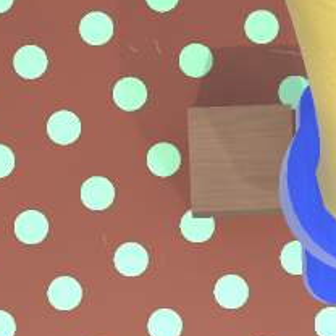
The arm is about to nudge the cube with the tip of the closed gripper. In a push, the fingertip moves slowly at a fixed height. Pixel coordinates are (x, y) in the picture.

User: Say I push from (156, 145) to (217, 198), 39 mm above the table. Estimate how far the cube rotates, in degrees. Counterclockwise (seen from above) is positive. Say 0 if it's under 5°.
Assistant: 25
